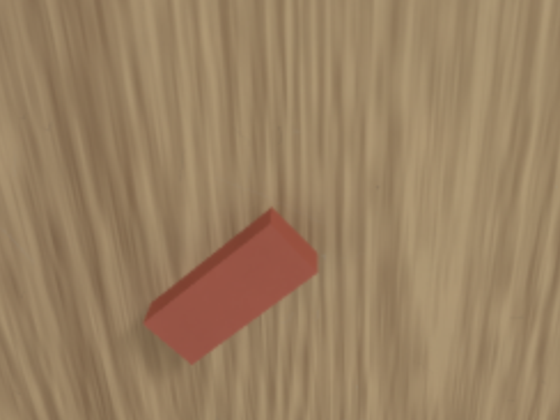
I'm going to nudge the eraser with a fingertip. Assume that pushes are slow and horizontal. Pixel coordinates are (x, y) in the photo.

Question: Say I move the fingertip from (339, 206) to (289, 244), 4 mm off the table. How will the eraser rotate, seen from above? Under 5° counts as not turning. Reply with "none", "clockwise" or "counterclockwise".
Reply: none
